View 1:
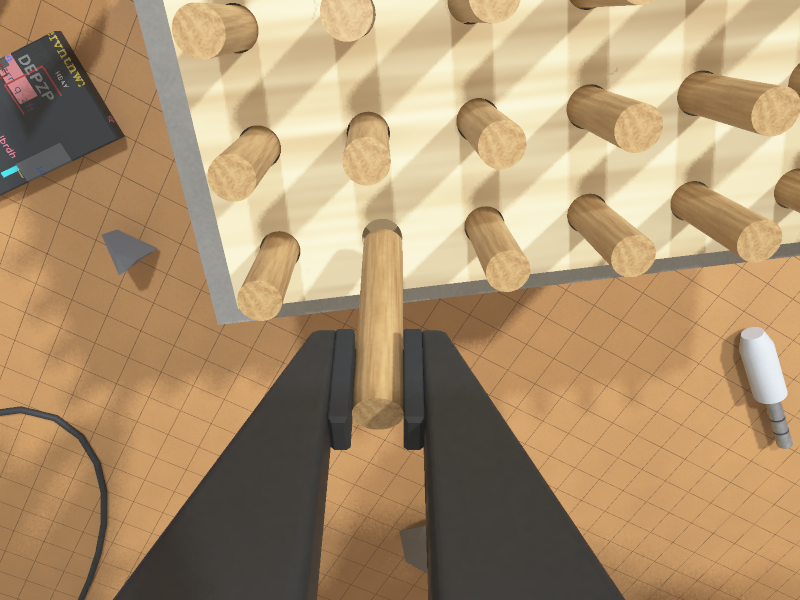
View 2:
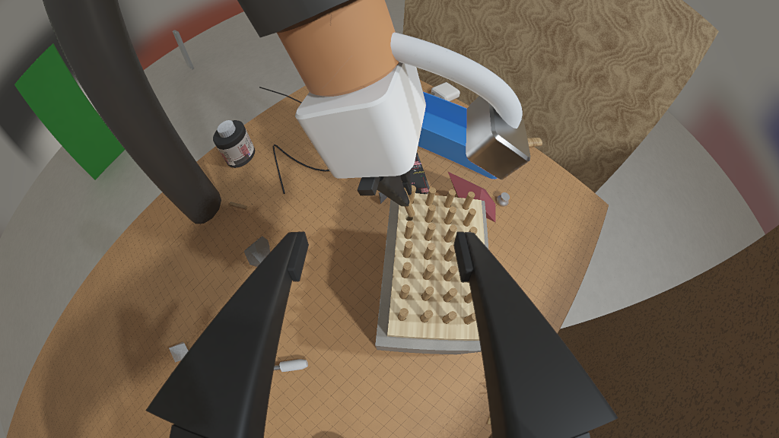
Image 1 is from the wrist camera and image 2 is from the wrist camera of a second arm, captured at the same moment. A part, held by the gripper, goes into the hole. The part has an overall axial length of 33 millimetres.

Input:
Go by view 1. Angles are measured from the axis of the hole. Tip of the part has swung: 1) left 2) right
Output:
2
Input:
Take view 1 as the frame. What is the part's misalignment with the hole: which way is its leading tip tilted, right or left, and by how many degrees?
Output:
Right, 2 degrees
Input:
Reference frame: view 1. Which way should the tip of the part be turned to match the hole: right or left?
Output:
Left
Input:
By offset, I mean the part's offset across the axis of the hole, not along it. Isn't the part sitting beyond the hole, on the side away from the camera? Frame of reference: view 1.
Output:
No
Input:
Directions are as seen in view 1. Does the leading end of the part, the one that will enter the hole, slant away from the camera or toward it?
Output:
toward
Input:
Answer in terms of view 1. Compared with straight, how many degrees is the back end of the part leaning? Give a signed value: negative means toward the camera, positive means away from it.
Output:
+19°
